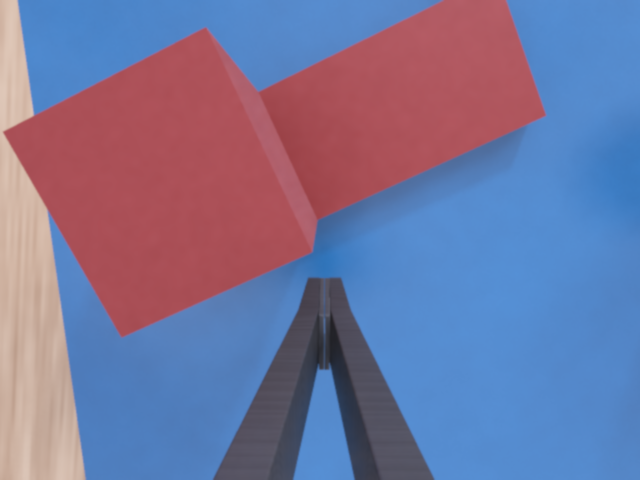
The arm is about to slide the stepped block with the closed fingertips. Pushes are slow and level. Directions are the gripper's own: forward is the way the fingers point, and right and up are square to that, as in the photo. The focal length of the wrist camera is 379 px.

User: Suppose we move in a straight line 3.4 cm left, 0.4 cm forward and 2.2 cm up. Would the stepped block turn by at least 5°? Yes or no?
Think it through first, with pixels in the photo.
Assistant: The push goes from (324, 302) to (227, 240).
In the photo, it goes mostly left.
The center of mass is at (259, 166).
The push's line passes below the center of mass.
Pushing left, below the center of mass, turns it clockwise.
Answer: Yes
